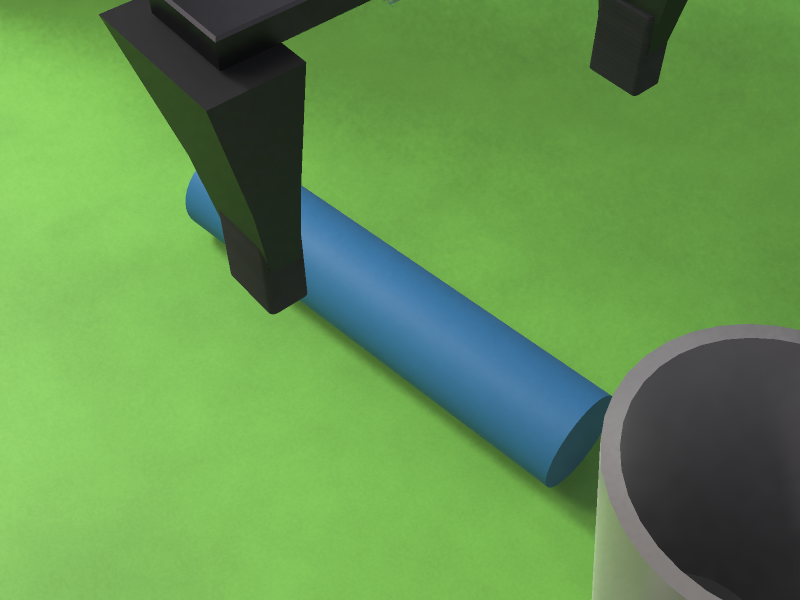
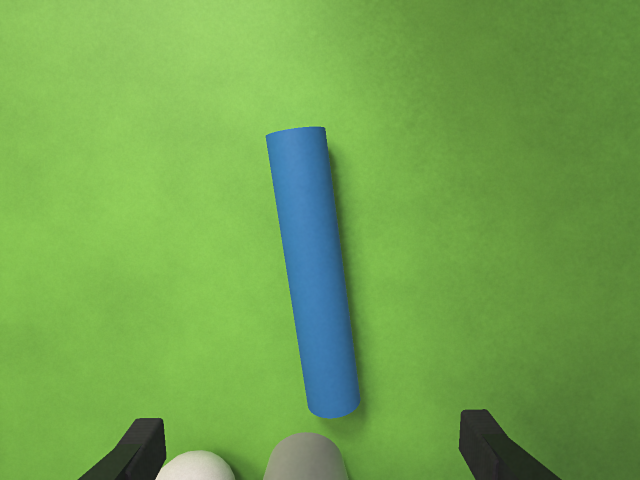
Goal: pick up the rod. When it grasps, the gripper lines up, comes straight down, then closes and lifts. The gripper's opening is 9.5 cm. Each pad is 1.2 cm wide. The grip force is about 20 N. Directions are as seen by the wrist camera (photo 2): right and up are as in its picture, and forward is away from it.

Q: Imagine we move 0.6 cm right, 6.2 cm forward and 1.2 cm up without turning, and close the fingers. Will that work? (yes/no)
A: no
